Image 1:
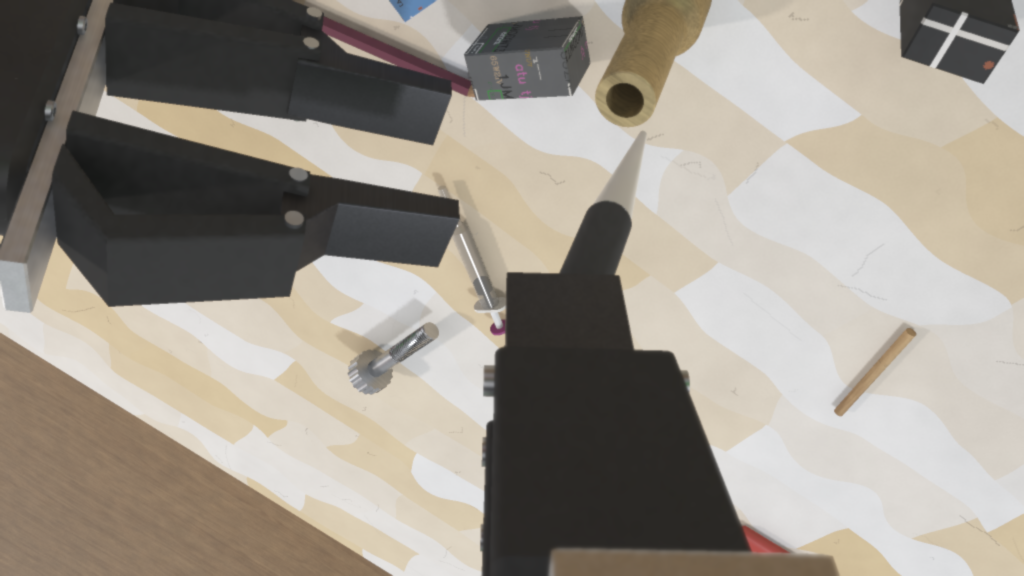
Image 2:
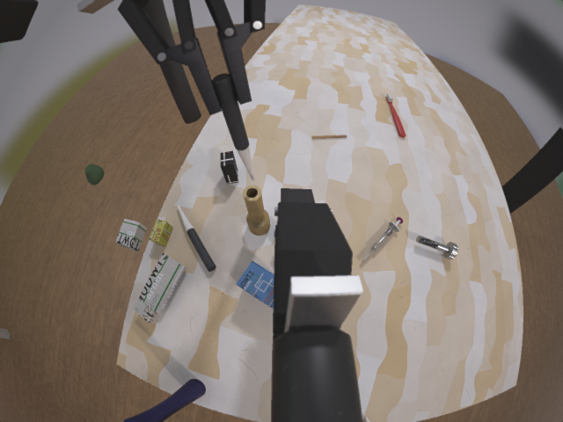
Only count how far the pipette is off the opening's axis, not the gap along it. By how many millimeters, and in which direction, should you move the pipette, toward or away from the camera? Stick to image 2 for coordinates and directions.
8.1 mm toward the camera

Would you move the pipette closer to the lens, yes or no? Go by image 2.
Yes

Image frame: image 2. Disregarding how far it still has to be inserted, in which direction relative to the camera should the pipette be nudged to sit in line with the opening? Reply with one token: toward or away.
toward

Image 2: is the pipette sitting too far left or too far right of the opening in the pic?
too far right

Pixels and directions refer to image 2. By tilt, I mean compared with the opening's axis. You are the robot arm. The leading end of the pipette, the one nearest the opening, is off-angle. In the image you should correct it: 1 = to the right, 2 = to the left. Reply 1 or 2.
2

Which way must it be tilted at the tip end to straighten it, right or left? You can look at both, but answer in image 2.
left

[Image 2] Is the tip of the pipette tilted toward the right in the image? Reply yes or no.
yes
